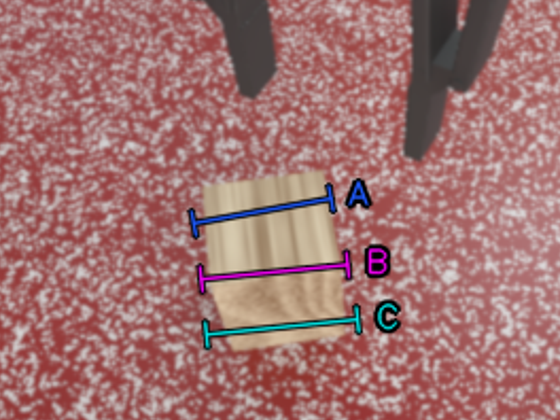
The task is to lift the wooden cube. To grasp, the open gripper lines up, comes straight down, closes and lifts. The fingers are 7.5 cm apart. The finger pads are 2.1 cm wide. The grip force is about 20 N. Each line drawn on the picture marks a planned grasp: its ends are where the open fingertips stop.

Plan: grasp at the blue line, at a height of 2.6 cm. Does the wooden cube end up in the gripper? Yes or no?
No
